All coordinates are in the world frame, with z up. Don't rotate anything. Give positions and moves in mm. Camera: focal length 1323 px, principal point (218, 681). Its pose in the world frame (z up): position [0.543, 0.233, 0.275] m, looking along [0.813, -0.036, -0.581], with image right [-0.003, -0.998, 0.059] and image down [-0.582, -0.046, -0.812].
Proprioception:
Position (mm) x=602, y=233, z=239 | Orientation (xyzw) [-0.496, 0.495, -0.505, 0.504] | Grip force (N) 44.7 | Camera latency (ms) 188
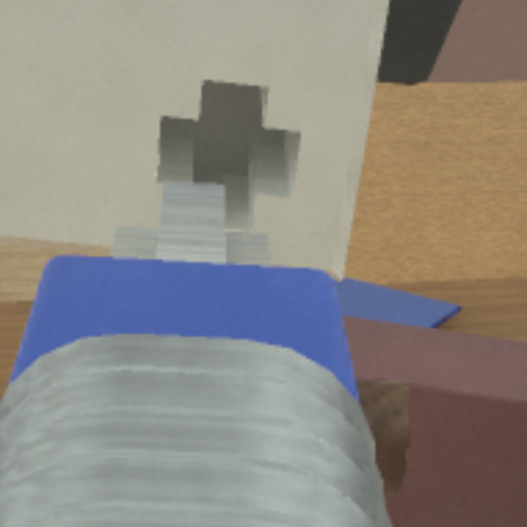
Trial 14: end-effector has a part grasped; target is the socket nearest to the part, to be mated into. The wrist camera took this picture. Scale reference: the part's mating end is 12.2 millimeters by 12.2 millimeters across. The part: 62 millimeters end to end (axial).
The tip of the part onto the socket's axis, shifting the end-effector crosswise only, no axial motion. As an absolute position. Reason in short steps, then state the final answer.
Now at x=602, y=233, z=239
Move by x=0, y=-3, z=0
x: 602 + 0 = 602
y: 233 - 3 = 230
z: 239 + 0 = 239
=> x=602, y=230, z=239

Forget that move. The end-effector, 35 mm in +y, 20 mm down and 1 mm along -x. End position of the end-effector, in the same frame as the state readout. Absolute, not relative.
x=601, y=268, z=219

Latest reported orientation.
[-0.496, 0.495, -0.505, 0.504]
